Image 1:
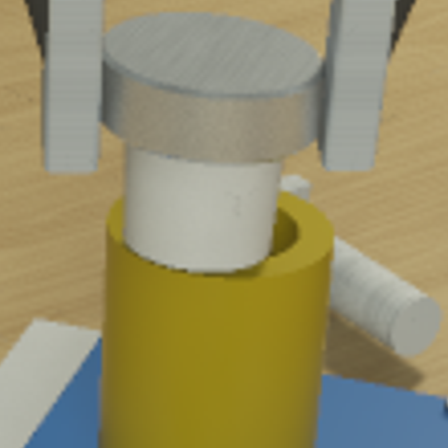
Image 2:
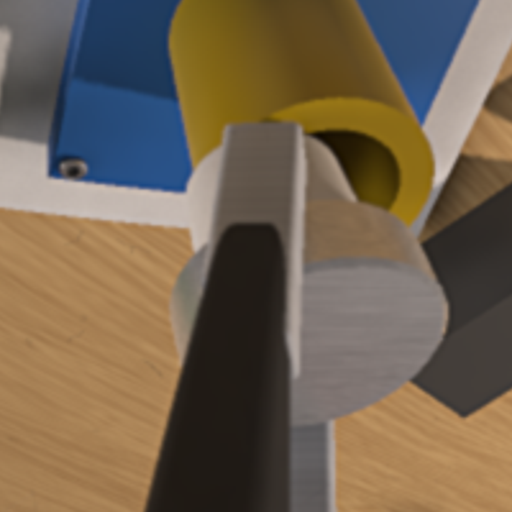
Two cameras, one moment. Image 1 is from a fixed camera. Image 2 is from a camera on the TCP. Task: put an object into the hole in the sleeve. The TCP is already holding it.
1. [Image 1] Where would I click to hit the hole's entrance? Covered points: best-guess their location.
(221, 226)
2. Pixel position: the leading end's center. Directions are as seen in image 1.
(196, 239)
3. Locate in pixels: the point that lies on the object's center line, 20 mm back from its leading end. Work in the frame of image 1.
(205, 141)
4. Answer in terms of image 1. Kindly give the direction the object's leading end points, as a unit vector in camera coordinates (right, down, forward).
[-0.12, 0.80, 0.58]
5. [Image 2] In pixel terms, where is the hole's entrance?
(321, 194)
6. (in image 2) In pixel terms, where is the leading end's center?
(263, 190)
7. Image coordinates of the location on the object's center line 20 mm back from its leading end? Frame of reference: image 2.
(291, 272)
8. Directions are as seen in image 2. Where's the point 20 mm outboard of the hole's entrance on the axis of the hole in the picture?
(350, 270)
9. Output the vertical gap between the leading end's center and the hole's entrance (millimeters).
2.4
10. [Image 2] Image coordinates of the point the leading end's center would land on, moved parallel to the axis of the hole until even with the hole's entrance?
(260, 182)
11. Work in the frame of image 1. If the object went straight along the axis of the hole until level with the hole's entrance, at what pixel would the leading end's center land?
(196, 250)
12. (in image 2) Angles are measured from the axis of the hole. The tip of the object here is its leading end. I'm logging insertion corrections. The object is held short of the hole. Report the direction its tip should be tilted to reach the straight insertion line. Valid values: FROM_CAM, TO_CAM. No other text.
FROM_CAM
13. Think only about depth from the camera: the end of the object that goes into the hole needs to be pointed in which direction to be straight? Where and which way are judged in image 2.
Away from the camera
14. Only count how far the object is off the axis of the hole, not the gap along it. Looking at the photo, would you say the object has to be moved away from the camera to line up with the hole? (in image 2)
Yes
